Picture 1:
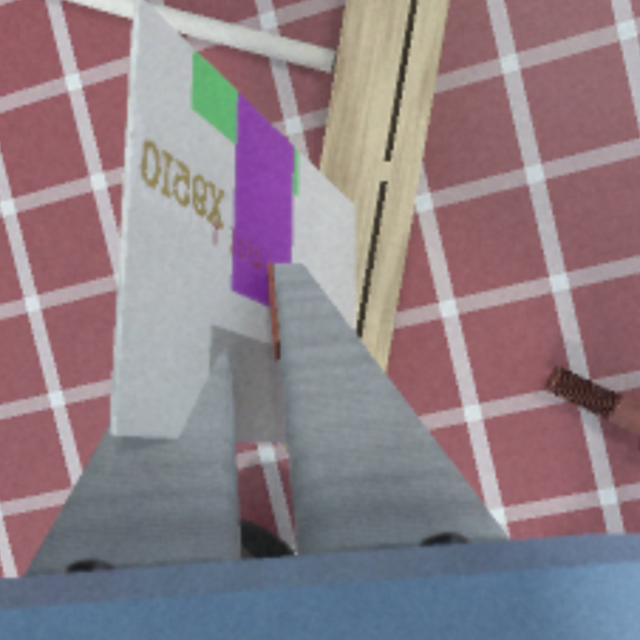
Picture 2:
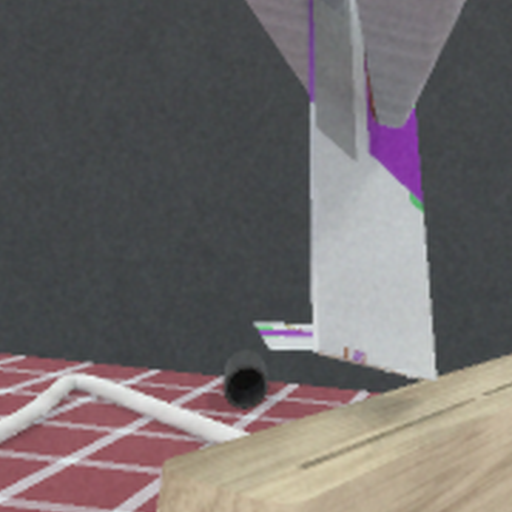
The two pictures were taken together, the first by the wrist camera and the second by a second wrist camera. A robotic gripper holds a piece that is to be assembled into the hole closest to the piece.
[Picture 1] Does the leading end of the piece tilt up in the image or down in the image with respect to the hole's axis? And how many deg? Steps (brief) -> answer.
Leading end at (353, 324)
50 mm back along its center line: (256, 273)
If it were straight, that would be at (333, 346)
The difference has a component of 70.9 px up in the image
At about 6.3 px/mm, that's 70.9 / 6.3 = 11.3 mm
Its back end leans asin(11.3 / 50) = 13° that way, so its leading end points down in the image
=> 13 degrees down
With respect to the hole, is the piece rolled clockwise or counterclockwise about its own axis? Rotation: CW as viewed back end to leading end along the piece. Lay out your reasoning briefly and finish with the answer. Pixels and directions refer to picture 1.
Across its leading end, its midline runs from (353, 441) to (354, 213)
Matched to the hole, that would run from (330, 438) to (376, 213)
So it's rolled about 12° counterclockwise
=> counterclockwise
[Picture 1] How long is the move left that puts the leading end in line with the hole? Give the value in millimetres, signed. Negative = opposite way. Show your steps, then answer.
Leading end at (353, 324), hole at (364, 298)
Gap along the axis ≈ 9.7 mm
Pushed straight in, it lands at (356, 321)
Its miss has a component of 8.0 px left
Scale that way ≈ 4.3 px/mm
Offset = 8.0 / 4.3 = 1.9 mm
=> -1.9
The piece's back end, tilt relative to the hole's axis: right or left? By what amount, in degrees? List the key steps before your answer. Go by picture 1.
Leading end at (353, 324)
50 mm back along its center line: (256, 273)
If it were straight, that would be at (333, 346)
The difference has a component of 80.4 px left
At about 6.24 px/mm, that's 80.4 / 6.24 = 12.9 mm
Its back end leans asin(12.9 / 50) = 15° that way, so its leading end points right
=> 15 degrees left
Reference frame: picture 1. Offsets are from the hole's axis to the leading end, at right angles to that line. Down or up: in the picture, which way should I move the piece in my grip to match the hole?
up
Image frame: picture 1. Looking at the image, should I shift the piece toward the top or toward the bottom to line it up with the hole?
Shift it toward the top of the image.
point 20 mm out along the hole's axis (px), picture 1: (359, 302)
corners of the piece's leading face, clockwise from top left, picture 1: (352, 213), (356, 213), (354, 441), (351, 441)
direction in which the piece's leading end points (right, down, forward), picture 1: [0.41, 0.15, 0.90]
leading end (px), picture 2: (387, 370)
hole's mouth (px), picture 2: (404, 426)
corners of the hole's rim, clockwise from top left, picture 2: (299, 465), (469, 398), (476, 400), (308, 467)
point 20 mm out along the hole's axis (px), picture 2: (415, 304)
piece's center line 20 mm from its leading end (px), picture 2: (380, 250)
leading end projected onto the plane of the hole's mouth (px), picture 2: (381, 432)
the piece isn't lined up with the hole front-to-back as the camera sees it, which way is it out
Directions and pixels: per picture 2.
forward, toward the camera
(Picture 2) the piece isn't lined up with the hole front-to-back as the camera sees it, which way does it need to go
back, away from the camera
